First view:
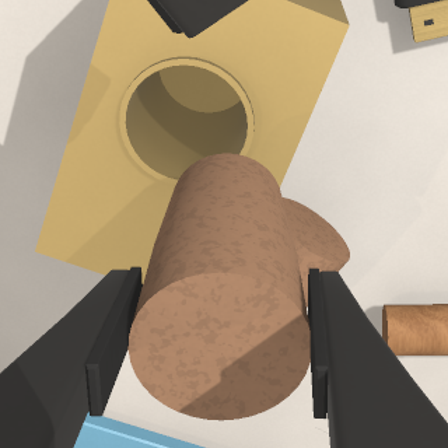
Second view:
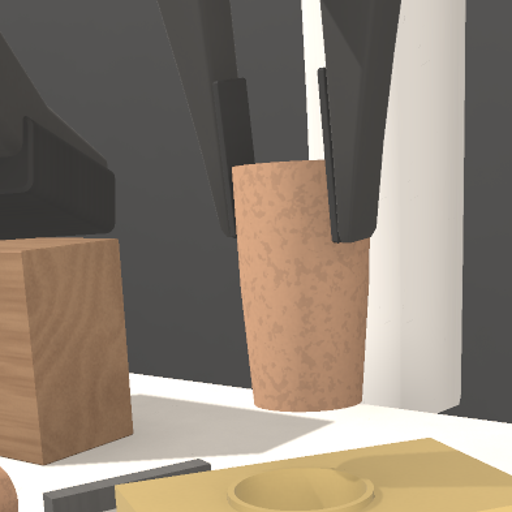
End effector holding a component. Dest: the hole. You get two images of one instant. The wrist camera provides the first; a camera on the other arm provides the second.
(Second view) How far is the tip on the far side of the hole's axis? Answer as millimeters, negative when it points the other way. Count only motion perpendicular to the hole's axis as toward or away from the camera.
+13.9
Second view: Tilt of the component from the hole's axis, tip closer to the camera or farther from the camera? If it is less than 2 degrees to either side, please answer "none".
closer
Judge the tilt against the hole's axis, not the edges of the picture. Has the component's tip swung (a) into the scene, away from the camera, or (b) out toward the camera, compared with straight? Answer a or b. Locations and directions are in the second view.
b
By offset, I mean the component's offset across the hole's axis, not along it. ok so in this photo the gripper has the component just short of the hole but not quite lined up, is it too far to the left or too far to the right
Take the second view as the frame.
too far to the right
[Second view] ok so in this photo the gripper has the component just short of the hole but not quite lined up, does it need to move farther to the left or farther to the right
farther to the left
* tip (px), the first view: [227, 203]
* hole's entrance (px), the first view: [186, 124]
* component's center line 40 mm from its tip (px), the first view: [221, 333]
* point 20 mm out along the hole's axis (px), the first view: [173, 163]
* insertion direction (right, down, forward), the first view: [0.02, -0.41, 0.91]
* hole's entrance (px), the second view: [300, 488]
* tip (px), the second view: [307, 401]
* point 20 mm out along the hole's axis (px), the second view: [297, 380]
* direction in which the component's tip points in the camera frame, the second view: [0.04, 0.98, 0.22]
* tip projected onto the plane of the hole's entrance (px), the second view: [309, 464]
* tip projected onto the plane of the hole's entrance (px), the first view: [231, 176]
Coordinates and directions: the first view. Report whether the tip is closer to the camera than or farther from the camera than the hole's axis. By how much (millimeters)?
farther, 8.6 mm
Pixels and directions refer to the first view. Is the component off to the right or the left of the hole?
It's off to the right.
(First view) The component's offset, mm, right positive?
11.1 mm
